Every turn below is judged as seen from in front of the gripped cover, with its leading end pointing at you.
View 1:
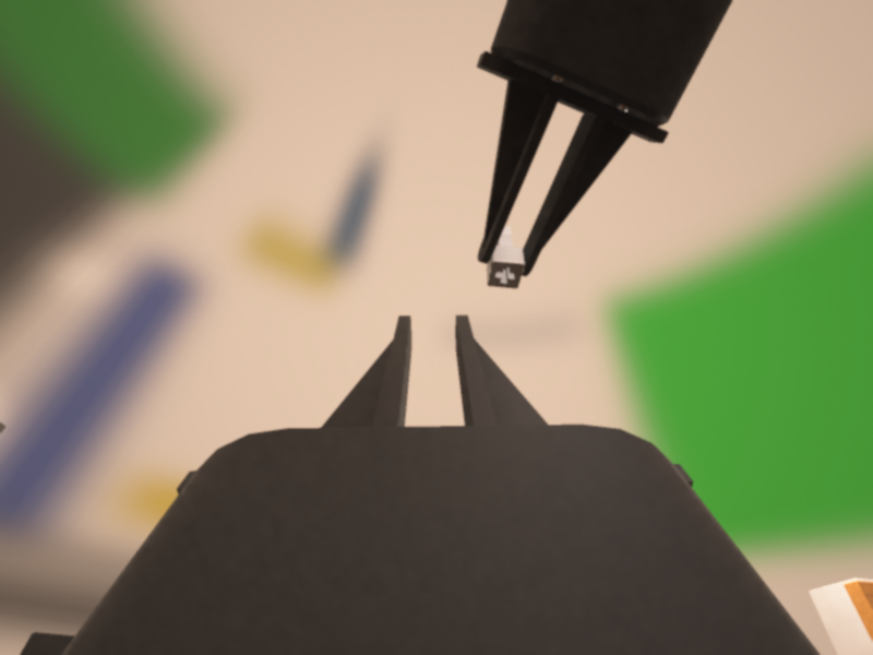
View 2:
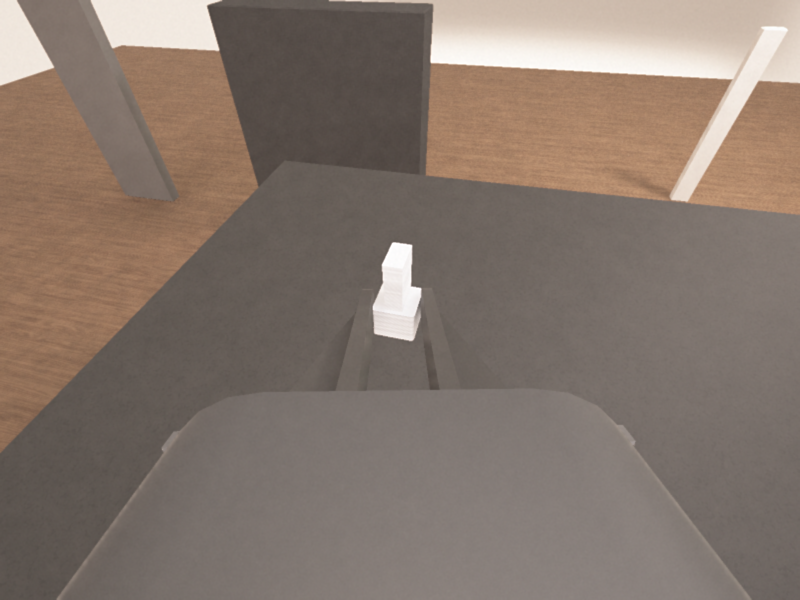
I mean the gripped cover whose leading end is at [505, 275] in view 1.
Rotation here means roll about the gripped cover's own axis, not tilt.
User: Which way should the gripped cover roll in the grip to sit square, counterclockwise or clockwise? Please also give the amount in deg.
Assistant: Clockwise, 15°
